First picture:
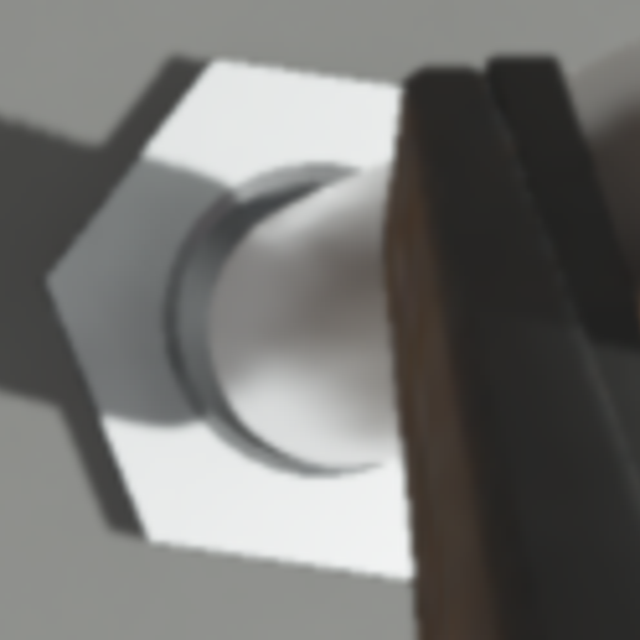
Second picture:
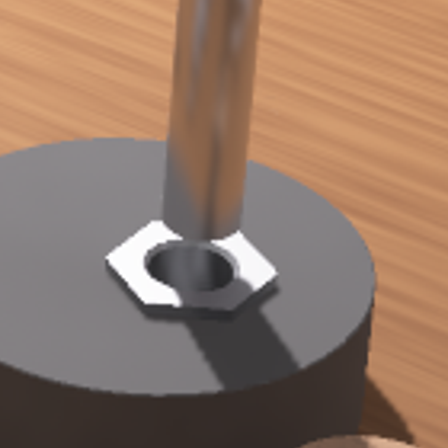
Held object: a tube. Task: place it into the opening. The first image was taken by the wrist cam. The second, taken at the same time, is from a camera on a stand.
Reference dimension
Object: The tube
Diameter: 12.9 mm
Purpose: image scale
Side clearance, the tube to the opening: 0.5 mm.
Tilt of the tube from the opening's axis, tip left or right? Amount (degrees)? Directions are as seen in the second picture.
0.7° left
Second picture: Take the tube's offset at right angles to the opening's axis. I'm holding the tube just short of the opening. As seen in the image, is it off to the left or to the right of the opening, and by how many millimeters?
To the right, 1.1 mm
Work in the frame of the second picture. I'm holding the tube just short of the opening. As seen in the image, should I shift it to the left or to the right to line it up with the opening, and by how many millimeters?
To the left, 1.1 mm
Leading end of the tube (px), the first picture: (342, 330)
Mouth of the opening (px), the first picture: (320, 319)
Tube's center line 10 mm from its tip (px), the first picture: (379, 320)
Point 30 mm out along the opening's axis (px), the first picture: (446, 283)
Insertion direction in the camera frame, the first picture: [-0.02, 0.07, 1.00]
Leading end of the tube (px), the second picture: (201, 219)
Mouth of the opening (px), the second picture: (191, 264)
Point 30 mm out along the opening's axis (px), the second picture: (201, 106)
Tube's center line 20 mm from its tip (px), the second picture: (210, 113)
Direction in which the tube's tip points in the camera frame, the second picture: [0.02, 0.88, 0.47]
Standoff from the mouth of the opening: 8.8 mm
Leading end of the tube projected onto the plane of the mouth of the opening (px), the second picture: (197, 264)
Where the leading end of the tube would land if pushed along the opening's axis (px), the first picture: (309, 339)
